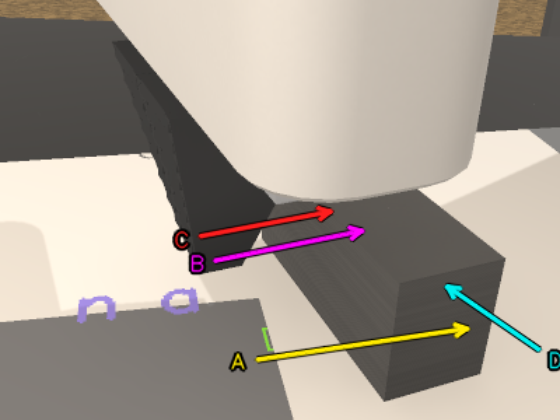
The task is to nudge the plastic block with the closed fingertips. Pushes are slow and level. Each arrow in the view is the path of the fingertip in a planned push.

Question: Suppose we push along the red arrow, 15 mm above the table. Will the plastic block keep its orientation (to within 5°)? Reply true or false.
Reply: false
